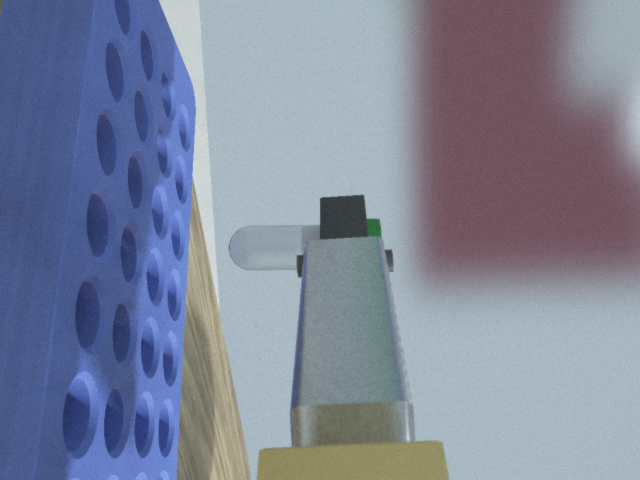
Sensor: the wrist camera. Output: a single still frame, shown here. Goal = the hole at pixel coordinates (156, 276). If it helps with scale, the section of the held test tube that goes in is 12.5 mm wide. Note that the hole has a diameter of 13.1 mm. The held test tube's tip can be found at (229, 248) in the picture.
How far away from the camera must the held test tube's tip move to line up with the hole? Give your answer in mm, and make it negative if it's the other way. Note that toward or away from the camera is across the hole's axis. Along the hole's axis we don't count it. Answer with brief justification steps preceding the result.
Tip at (229, 248), hole at (156, 276)
Gap along the axis ≈ 18.4 mm
Pushed straight in, it lands at (163, 250)
Its miss has a component of 8.1 px farther from the camera
Scale that way ≈ 1.09 px/mm
Offset = 8.1 / 1.09 = 7.4 mm
=> -7.4
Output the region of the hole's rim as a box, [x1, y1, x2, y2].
[148, 252, 163, 301]
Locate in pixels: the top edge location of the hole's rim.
(155, 252)
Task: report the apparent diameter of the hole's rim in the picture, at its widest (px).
49
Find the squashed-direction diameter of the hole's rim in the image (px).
15
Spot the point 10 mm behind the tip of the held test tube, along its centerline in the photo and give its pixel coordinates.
(265, 247)
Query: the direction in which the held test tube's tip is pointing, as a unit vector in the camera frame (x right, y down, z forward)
[-1.00, 0.01, 0.01]
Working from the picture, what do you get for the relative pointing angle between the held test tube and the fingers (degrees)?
90
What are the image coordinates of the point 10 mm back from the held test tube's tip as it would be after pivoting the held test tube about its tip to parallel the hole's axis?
(265, 247)
